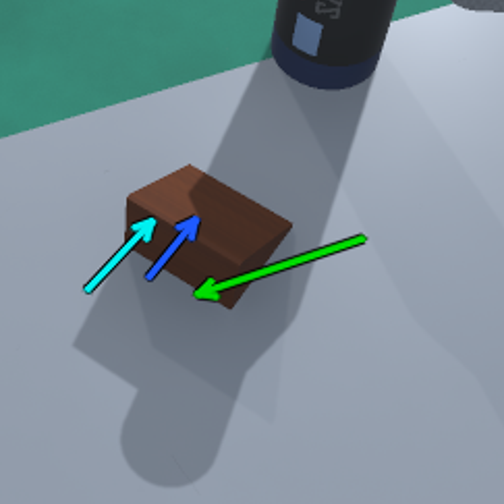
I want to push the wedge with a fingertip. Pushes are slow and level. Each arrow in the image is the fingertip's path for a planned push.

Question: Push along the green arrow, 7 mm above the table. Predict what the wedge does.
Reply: It slides, and turns clockwise by about 30° (seen from above).

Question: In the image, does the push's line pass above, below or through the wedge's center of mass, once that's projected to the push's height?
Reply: Below it

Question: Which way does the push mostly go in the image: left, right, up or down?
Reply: left

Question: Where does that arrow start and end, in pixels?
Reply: From [362, 238] to [198, 293]
